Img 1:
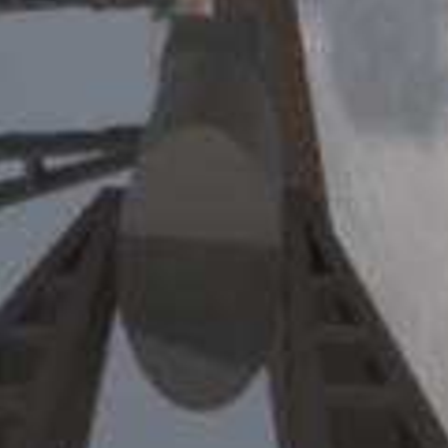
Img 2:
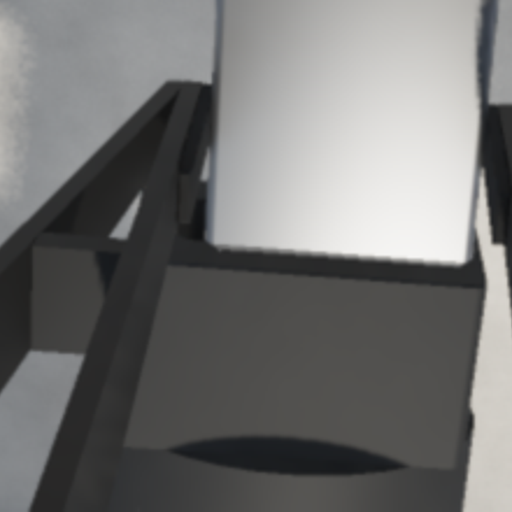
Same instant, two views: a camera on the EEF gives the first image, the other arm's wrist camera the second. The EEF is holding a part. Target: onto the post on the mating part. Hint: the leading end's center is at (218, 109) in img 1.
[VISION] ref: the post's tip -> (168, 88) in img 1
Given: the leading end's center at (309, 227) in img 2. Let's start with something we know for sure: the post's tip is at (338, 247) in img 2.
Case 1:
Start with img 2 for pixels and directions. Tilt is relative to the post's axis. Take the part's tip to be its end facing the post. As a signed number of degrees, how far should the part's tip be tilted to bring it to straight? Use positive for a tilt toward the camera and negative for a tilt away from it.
+3°
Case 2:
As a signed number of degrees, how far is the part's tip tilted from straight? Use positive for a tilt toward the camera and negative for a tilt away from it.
-3°
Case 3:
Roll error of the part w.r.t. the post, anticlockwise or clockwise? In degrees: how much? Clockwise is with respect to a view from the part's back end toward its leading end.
clockwise, 3°
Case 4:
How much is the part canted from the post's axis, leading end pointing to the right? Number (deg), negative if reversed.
+2
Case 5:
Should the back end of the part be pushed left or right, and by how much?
Right, 2°
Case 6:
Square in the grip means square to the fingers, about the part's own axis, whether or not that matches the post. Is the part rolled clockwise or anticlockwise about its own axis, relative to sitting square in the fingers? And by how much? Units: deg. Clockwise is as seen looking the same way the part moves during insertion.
0°
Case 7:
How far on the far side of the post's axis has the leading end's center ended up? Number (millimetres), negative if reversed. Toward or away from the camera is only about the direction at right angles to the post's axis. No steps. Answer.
+9
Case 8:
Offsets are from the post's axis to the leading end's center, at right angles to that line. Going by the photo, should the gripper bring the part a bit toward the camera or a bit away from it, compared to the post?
A bit toward the camera, 9 mm.
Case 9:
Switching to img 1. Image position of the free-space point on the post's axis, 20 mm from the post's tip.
(163, 130)
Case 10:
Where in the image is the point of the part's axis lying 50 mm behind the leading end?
(201, 262)
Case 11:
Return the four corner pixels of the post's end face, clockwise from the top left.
(153, 28), (175, 27), (183, 147), (161, 149)
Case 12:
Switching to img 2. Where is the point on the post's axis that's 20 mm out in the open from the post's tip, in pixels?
(325, 420)
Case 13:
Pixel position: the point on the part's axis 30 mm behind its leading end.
(281, 476)
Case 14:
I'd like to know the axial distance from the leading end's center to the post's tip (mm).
4 mm
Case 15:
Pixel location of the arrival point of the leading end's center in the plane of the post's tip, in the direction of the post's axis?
(311, 193)
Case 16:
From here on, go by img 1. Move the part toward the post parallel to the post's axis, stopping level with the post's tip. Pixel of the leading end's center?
(218, 101)
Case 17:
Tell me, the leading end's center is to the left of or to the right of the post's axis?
right
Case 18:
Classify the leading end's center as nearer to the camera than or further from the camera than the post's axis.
further
